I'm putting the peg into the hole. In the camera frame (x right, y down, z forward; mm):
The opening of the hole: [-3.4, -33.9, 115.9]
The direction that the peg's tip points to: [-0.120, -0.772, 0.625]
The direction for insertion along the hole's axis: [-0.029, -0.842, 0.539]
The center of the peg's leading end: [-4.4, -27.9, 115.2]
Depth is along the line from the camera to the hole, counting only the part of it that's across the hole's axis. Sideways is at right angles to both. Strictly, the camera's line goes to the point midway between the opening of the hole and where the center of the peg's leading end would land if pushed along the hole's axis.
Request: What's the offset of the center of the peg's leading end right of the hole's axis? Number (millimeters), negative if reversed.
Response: -1.1

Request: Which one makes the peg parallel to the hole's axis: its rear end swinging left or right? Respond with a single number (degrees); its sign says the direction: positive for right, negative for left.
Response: -5

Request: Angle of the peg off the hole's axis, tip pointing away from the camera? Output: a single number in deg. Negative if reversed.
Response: +6

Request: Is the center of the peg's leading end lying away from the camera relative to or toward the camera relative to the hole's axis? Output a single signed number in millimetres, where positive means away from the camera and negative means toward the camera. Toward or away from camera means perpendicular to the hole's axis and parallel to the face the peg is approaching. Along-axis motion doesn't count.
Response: +2.7
